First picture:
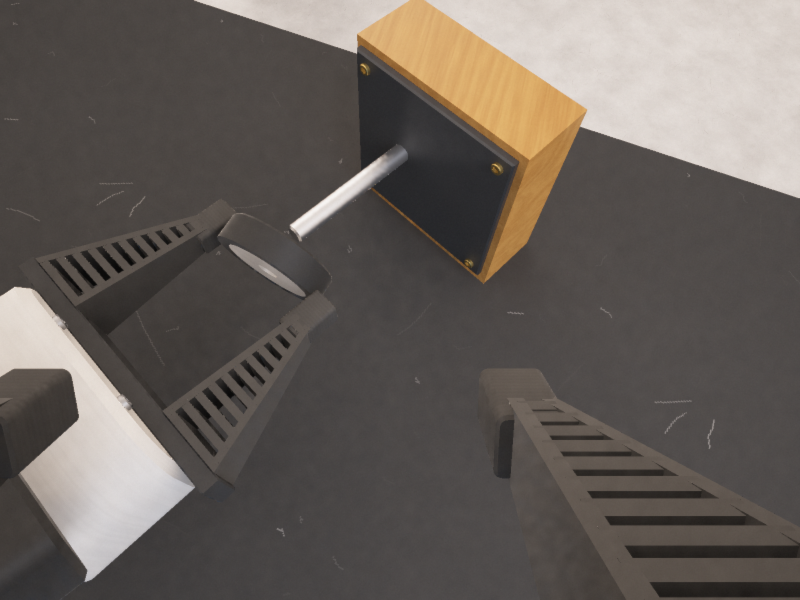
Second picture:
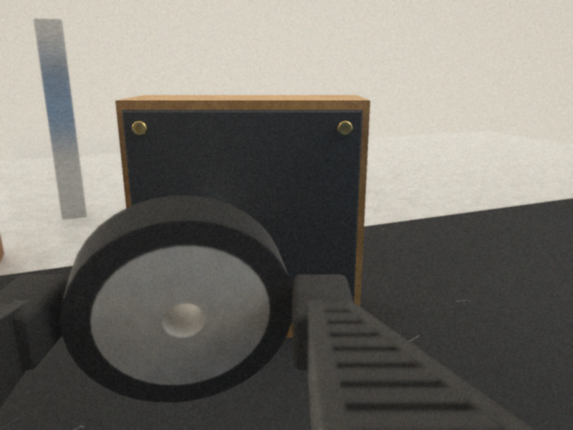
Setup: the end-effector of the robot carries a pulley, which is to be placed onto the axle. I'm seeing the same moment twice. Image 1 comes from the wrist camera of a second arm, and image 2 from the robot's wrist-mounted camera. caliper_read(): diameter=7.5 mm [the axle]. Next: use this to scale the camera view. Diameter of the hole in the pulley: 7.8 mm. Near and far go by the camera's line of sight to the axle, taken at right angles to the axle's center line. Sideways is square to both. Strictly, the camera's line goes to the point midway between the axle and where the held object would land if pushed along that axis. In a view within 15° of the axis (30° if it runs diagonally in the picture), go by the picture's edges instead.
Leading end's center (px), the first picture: (284, 247)
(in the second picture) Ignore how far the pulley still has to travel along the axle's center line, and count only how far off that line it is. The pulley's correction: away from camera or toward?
Away from the camera.
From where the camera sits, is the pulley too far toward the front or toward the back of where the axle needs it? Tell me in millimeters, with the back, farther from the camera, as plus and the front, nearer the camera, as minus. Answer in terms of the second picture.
-5.5 mm
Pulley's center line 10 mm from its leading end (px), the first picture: (268, 270)
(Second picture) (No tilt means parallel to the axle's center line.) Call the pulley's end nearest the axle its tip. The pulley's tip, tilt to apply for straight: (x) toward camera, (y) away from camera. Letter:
y
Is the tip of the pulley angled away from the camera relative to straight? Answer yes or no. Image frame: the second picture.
no
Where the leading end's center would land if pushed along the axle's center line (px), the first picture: (299, 235)
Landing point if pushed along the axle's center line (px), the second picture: (188, 272)
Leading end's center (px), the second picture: (181, 286)
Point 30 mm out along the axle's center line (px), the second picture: (126, 373)
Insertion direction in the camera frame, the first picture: [0.71, -0.62, 0.33]
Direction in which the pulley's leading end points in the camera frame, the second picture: [-0.23, -0.46, 0.86]
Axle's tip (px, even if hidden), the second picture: (170, 289)
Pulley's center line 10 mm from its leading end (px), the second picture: (183, 319)
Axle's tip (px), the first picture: (293, 234)
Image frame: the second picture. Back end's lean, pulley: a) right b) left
a
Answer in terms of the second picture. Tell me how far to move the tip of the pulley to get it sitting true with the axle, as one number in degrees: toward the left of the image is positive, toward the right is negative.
-17°
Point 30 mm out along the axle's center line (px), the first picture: (228, 284)
